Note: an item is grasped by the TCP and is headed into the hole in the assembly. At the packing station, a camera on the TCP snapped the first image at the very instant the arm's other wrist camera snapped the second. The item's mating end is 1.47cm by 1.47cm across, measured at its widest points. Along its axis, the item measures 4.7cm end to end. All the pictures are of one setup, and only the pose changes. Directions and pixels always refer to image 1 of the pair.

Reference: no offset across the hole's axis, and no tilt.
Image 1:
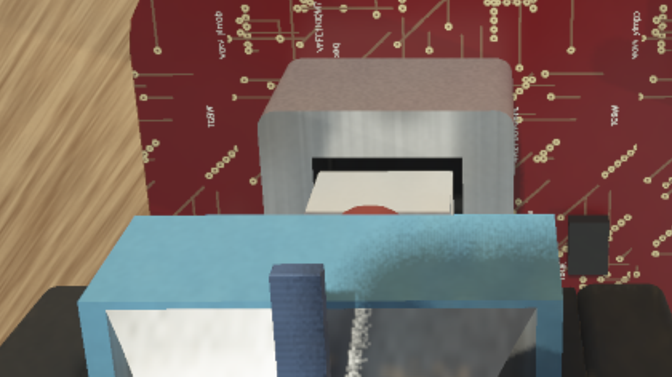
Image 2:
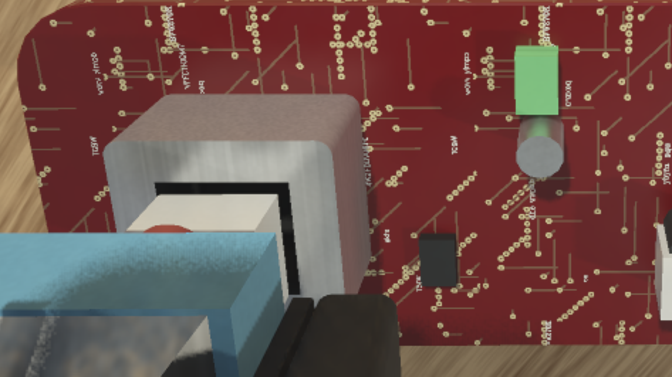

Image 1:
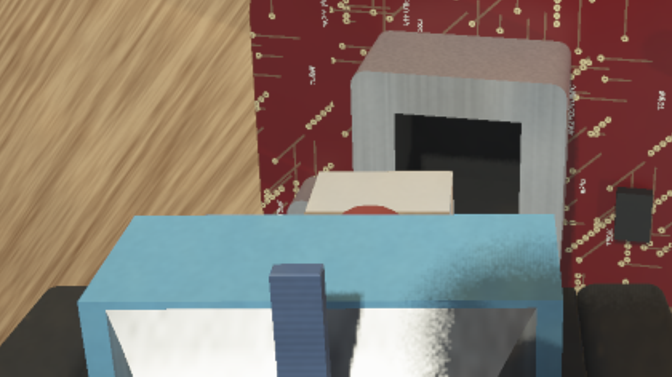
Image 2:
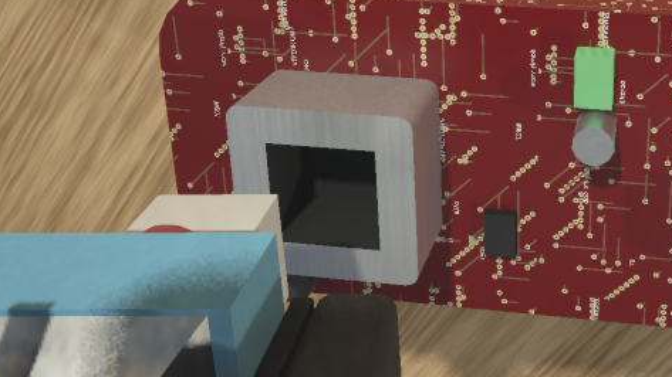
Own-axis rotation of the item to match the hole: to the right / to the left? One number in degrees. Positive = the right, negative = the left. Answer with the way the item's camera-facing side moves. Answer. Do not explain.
1
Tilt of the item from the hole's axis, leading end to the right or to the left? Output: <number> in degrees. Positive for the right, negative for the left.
-7
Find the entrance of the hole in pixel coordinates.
(457, 174)
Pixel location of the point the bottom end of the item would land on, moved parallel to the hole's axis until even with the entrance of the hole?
(420, 146)

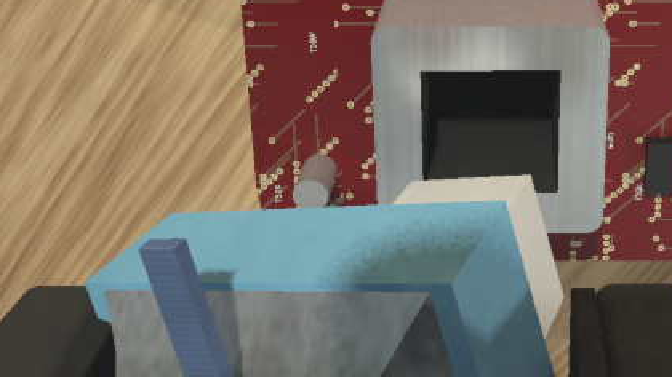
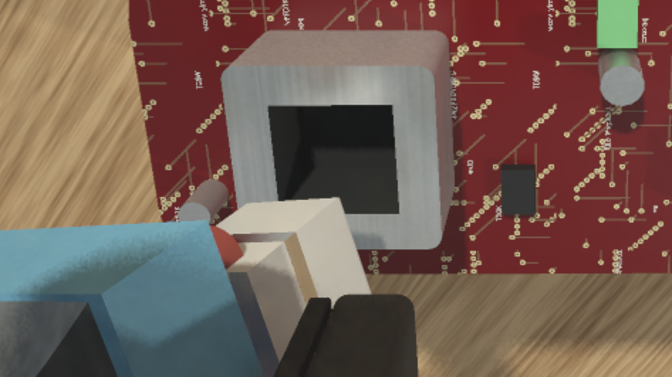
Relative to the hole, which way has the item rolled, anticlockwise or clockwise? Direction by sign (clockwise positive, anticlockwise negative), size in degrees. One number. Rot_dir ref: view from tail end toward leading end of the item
-16
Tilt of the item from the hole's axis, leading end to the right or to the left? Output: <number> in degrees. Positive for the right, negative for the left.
21
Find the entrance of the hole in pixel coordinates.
(490, 133)
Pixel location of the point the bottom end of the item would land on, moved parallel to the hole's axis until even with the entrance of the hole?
(489, 178)
